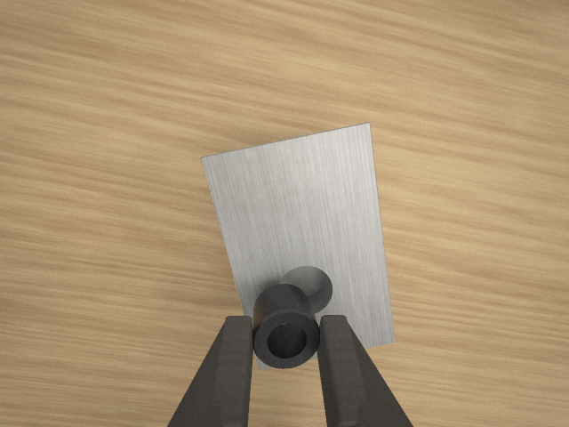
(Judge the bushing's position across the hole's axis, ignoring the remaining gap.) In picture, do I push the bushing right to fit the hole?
Yes

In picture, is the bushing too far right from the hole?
No

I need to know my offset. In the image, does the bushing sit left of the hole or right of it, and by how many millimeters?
Left of it, 8.8 mm

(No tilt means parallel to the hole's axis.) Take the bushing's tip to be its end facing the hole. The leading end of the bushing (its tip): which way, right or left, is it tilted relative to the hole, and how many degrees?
Left, 4°

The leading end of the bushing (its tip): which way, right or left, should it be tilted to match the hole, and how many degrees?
Right, 4°

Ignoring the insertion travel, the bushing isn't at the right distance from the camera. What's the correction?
Bring it closer to the camera.

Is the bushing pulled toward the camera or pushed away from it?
pushed
